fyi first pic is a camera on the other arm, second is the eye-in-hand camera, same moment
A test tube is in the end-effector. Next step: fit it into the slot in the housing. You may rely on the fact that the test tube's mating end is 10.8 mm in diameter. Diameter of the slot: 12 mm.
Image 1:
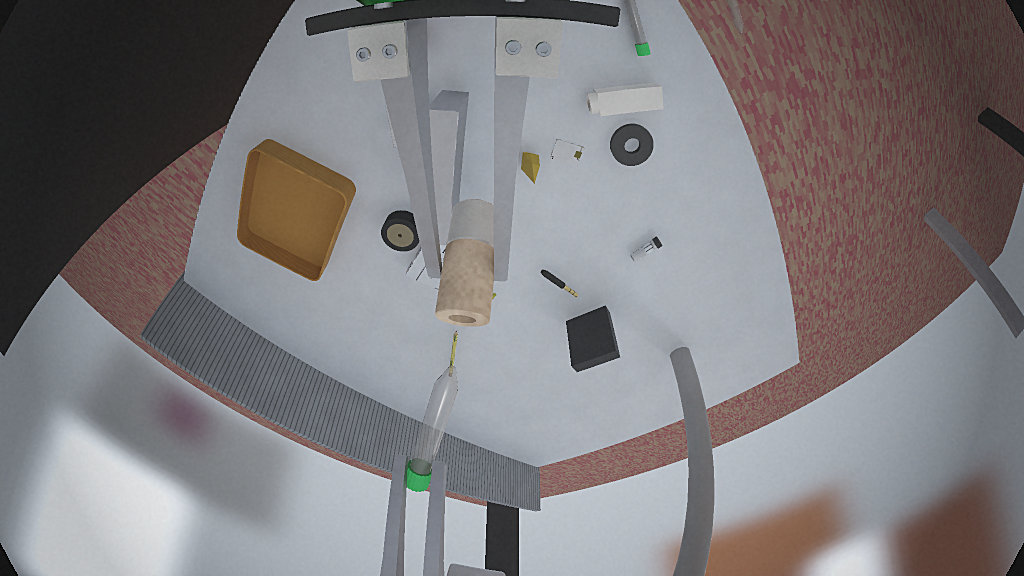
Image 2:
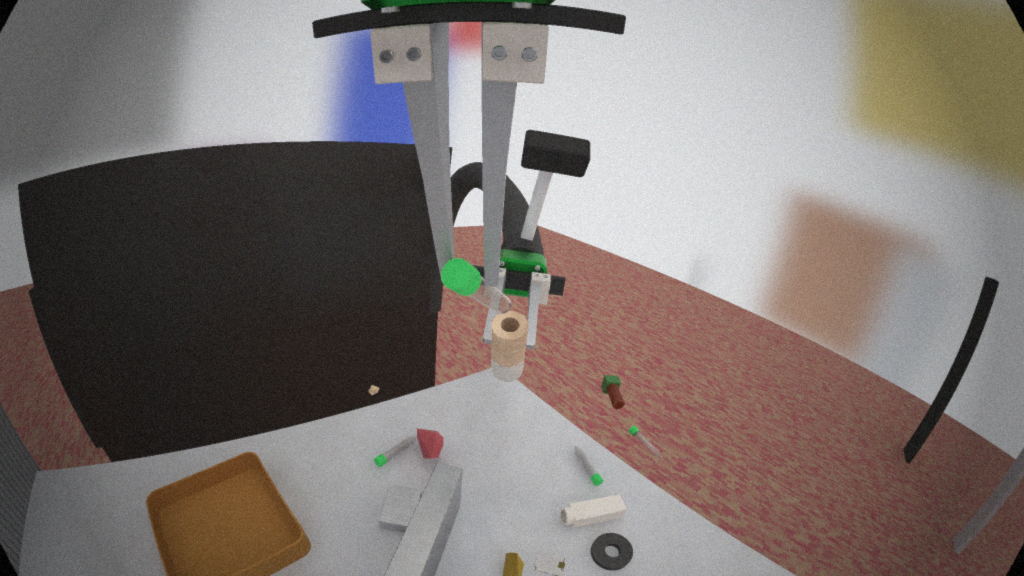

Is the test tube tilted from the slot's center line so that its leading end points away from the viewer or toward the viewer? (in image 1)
Toward
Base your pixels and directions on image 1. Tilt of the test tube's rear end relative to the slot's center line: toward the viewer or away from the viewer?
Away
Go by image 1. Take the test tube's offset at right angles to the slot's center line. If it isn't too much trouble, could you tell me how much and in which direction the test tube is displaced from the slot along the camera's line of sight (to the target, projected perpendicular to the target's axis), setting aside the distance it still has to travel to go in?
4.1 mm away from the camera
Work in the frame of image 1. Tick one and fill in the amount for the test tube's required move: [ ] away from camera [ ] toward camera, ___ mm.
Toward camera, 4.1 mm
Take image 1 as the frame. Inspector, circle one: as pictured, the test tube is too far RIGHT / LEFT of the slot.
Left
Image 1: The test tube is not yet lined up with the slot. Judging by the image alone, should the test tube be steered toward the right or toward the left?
Toward the right
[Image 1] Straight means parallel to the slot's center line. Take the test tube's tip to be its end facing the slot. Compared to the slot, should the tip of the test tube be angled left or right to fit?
Left.
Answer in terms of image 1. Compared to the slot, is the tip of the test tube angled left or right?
Right.
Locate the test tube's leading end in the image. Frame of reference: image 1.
(452, 366)
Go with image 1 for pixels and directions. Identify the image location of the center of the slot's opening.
(462, 319)
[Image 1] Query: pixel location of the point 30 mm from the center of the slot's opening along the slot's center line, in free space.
(454, 388)
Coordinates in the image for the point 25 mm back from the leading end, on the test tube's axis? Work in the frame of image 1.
(437, 413)
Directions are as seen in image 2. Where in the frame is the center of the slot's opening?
(510, 324)
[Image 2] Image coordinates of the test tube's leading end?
(507, 307)
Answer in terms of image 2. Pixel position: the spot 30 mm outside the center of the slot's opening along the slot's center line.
(512, 292)
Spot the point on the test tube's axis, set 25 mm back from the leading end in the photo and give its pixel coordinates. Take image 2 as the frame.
(493, 298)
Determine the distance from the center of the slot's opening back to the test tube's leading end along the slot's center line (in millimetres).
20.4 mm
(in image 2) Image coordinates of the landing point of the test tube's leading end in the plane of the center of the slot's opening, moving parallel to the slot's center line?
(505, 329)
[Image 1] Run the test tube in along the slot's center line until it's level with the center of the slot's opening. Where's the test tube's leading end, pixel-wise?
(458, 321)
